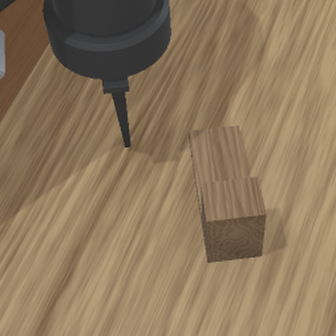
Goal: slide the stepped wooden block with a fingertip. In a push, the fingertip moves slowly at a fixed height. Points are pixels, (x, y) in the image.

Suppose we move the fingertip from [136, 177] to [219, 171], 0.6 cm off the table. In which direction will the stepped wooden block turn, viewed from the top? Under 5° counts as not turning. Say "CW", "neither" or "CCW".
CW
